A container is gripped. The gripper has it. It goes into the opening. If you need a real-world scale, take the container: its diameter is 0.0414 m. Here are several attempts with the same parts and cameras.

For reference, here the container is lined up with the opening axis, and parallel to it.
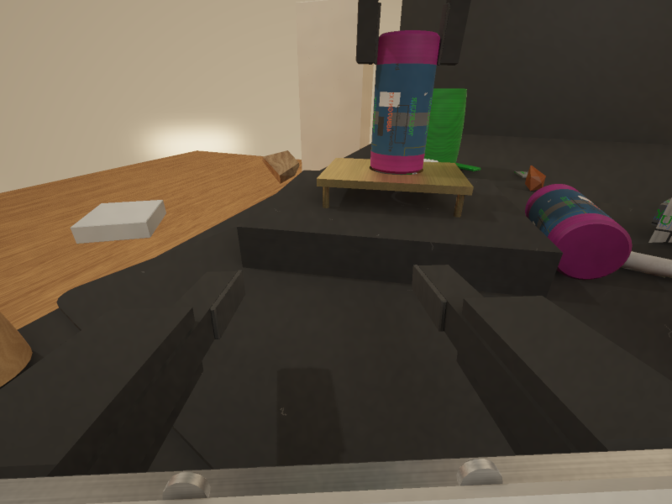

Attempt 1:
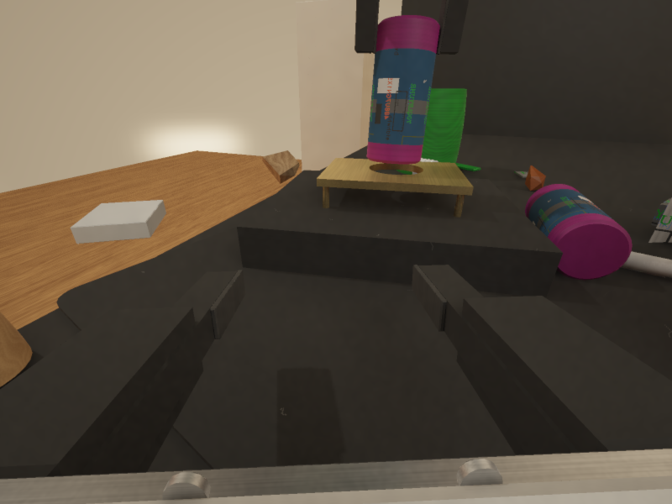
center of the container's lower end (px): (393, 160)
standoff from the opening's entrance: 7 mm

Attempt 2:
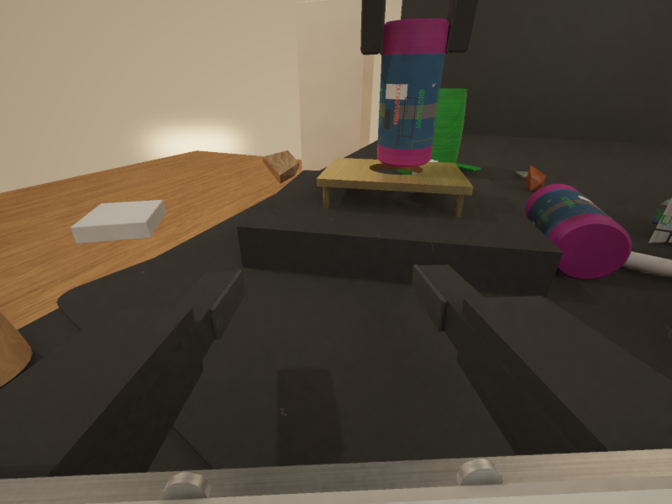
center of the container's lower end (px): (403, 160)
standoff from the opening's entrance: 7 mm

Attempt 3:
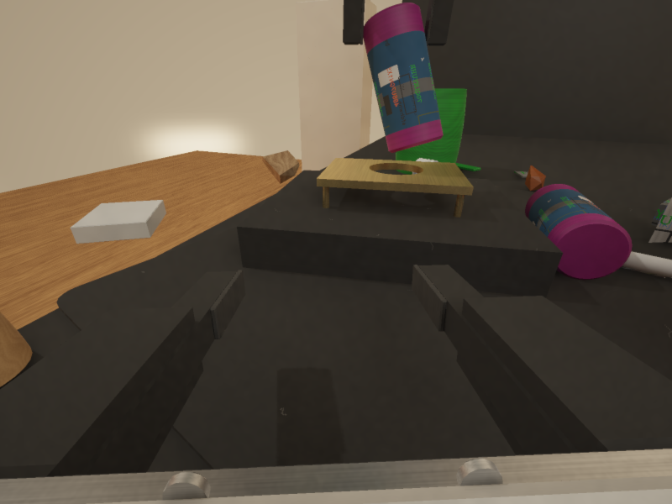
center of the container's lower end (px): (415, 146)
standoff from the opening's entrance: 17 mm
